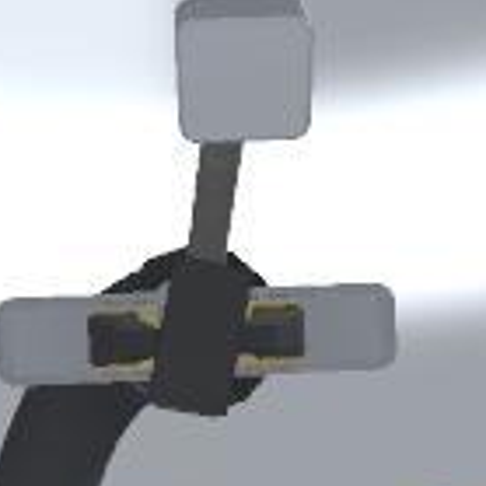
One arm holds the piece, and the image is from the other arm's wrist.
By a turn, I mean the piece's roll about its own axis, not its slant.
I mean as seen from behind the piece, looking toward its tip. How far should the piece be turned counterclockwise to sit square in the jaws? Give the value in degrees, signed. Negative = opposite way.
-14
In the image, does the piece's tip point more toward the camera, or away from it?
toward
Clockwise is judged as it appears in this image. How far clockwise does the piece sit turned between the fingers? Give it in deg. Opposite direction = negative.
14
